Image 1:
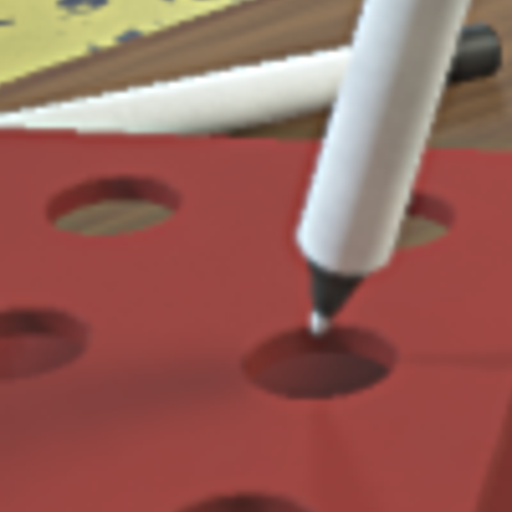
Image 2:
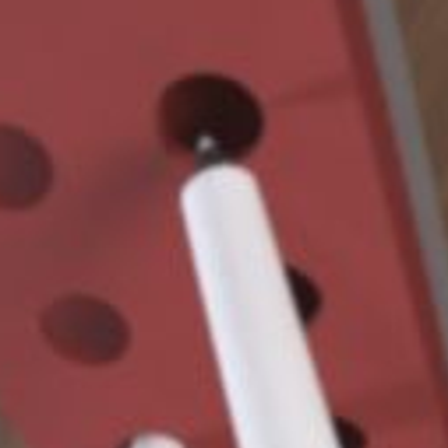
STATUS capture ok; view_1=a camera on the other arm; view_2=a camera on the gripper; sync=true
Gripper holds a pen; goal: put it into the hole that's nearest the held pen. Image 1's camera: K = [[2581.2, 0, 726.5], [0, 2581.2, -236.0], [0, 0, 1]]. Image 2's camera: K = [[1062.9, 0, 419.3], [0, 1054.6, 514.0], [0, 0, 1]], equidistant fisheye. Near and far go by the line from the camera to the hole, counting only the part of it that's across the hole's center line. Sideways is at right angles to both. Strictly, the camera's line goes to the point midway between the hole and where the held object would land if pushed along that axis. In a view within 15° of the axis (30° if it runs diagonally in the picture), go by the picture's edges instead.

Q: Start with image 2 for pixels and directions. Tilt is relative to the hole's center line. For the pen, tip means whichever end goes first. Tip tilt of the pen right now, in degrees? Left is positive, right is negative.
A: +21°
